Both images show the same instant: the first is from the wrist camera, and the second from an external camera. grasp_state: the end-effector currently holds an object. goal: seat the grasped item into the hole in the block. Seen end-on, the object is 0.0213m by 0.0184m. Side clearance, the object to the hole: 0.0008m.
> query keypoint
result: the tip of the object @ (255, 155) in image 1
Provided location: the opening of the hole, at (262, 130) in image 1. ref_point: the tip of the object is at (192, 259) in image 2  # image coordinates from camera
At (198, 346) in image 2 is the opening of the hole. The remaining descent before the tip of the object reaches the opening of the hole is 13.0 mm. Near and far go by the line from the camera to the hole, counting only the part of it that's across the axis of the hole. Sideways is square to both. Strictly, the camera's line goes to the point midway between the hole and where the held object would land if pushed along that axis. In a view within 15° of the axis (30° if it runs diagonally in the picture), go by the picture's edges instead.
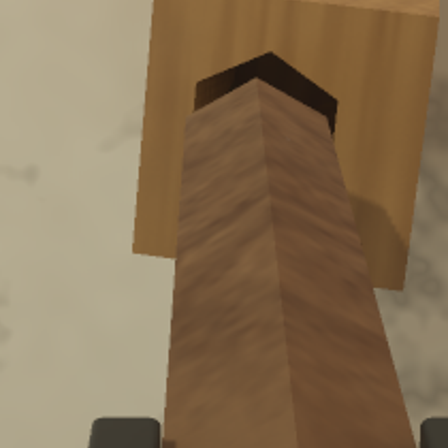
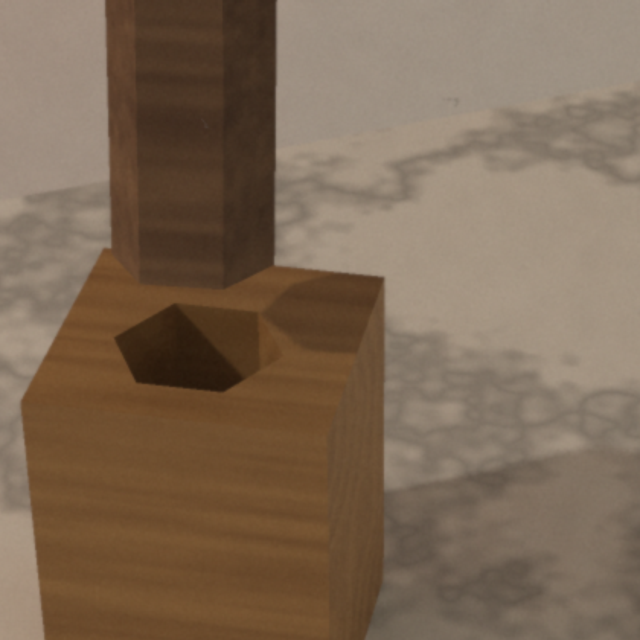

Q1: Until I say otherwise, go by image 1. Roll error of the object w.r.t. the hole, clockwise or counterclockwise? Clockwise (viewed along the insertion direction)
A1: Counterclockwise
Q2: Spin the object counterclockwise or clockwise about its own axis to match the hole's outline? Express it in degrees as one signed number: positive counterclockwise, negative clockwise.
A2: -5
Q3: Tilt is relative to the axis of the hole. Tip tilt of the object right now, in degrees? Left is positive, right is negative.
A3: +8°
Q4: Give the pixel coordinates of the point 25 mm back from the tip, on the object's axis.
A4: (261, 221)
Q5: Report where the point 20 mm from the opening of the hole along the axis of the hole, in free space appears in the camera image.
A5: (244, 173)
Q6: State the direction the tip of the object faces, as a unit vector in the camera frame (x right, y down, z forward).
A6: [0.00, -0.24, 0.97]
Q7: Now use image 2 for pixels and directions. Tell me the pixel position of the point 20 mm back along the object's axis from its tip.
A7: (191, 110)
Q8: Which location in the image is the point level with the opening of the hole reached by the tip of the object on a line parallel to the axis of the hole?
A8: (197, 344)
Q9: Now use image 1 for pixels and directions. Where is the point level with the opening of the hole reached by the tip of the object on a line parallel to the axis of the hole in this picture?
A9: (266, 129)
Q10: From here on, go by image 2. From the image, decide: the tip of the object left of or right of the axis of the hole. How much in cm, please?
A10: 0.01 cm left
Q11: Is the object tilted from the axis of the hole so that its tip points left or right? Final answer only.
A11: Left
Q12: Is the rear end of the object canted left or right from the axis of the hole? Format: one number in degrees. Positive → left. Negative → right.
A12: -2
